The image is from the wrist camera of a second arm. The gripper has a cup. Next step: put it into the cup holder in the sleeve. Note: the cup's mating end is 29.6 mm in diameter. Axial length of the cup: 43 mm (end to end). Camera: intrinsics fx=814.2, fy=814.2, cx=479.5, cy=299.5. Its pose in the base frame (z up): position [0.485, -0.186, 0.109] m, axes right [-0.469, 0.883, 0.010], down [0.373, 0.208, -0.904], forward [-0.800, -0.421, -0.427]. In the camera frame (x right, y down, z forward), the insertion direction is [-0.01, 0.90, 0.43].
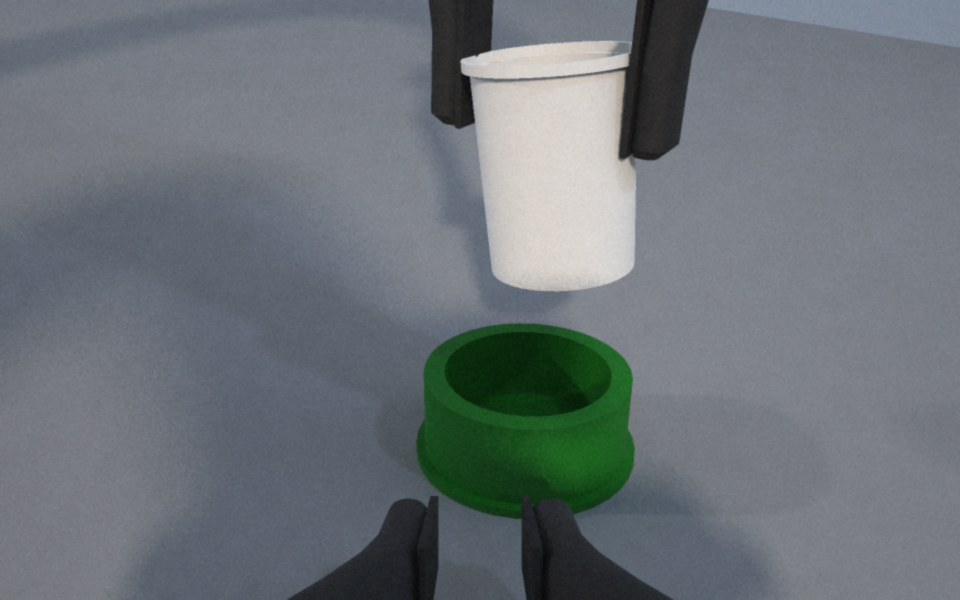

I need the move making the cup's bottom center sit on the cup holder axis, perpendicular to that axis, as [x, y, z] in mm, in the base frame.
[6.5, -4.1, 0.0]
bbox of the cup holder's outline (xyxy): [444, 331, 611, 416]

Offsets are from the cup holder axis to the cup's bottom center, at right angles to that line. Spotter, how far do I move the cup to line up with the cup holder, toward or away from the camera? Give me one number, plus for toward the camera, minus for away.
+4.5 mm
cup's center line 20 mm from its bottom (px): (557, 170)
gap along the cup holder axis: 23.4 mm
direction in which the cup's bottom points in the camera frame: [0.08, 0.92, 0.38]

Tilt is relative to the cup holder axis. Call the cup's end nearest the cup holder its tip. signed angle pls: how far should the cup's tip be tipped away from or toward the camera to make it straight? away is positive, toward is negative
+2.1°
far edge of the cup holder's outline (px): (530, 332)
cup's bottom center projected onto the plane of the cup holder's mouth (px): (556, 361)

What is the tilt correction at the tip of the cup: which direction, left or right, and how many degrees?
Left, 5.6°

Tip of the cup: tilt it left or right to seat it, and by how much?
Left by 5.6°

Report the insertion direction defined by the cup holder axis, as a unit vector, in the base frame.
[0.00, 0.00, -1.00]

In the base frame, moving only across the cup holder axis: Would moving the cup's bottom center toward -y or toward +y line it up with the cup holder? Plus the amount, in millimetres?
4.1 mm -y
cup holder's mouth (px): (527, 370)

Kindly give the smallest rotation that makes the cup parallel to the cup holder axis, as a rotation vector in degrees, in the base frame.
[-6, 0, 0]
